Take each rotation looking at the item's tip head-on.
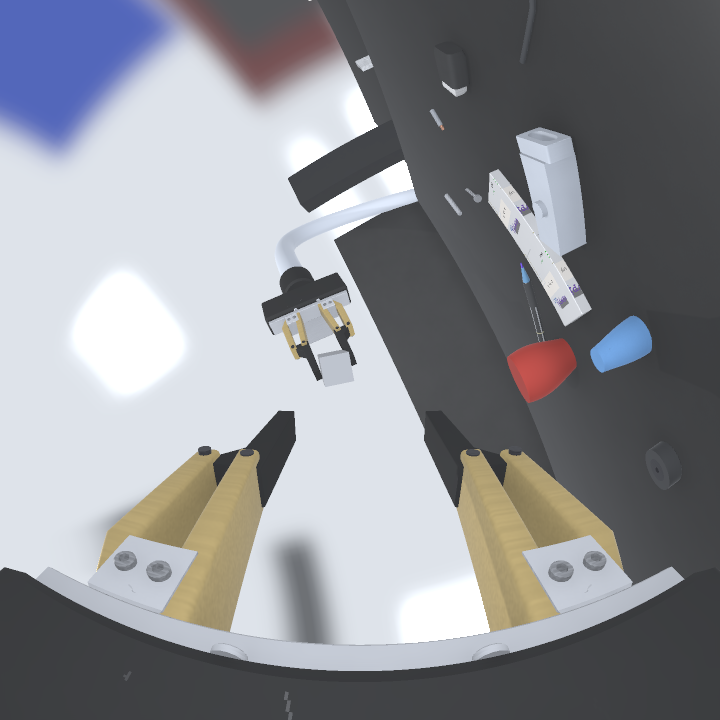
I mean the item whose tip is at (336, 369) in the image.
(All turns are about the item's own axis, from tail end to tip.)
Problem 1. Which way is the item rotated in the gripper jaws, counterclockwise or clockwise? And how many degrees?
Clockwise, 12 deg
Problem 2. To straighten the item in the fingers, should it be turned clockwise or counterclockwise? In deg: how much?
Counterclockwise, 12 deg
